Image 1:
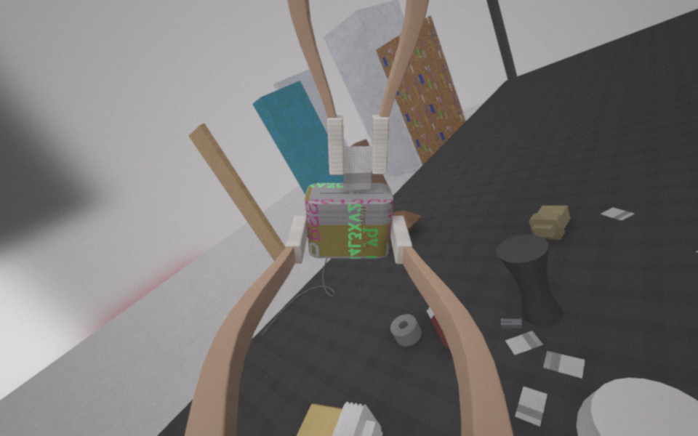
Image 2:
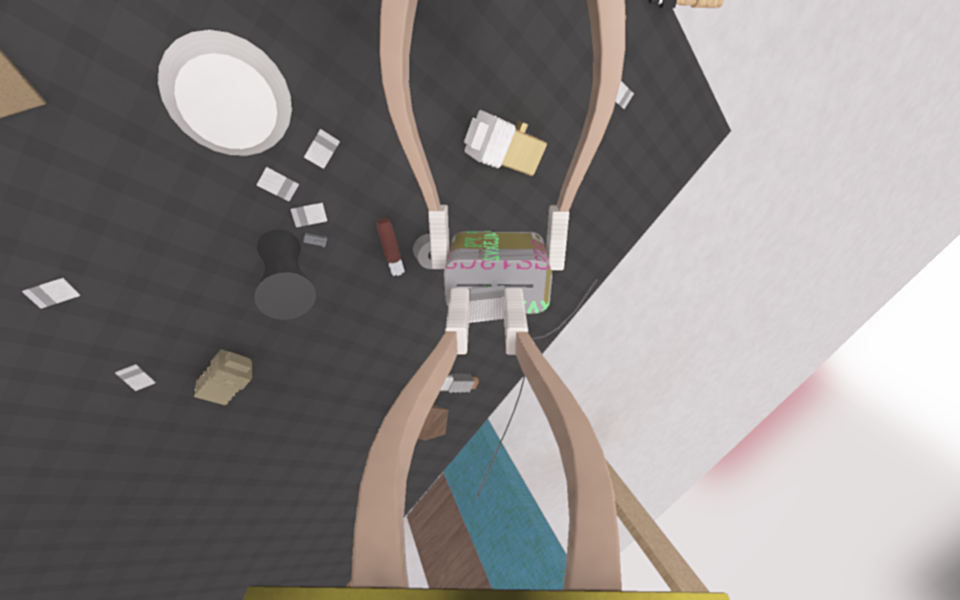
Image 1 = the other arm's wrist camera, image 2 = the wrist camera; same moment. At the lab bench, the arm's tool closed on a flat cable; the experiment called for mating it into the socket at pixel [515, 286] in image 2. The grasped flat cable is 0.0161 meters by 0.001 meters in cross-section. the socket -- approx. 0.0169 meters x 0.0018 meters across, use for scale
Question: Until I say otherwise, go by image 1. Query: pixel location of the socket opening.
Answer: (334, 192)

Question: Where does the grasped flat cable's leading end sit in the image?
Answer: (357, 189)

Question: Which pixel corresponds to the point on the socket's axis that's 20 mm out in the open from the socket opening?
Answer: (333, 160)

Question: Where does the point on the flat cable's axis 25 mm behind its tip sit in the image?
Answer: (358, 146)

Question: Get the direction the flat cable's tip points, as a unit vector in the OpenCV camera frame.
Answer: [-0.01, 0.91, 0.42]

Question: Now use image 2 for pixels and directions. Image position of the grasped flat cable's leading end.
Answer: (487, 288)

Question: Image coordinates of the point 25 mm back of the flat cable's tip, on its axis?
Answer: (486, 319)

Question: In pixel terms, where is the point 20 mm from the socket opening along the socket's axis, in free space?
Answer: (517, 307)

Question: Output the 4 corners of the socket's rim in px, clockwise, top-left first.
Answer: (497, 284), (532, 284), (532, 288), (497, 287)

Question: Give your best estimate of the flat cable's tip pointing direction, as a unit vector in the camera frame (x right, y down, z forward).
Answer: [0.04, -0.56, 0.82]

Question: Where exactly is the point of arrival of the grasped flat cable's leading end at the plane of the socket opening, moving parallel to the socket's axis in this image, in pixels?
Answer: (487, 285)

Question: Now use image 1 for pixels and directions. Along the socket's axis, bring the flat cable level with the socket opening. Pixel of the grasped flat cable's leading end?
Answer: (357, 192)

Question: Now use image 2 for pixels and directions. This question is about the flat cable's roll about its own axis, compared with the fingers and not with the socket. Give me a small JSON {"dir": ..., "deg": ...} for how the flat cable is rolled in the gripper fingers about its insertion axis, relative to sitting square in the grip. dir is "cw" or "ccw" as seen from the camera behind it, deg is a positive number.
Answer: {"dir": "ccw", "deg": 9}

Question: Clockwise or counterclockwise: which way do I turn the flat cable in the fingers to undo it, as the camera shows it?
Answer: clockwise

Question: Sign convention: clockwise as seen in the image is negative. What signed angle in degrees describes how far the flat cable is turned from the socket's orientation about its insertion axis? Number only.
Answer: 9

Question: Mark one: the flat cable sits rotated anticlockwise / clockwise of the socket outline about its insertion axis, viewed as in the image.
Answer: anticlockwise

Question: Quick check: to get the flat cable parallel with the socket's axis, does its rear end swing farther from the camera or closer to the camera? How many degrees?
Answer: closer, 4°

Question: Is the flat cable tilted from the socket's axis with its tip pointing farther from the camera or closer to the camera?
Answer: closer

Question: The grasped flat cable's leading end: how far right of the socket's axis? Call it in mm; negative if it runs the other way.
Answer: -13

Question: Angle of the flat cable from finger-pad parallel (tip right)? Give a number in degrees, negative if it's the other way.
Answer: +1
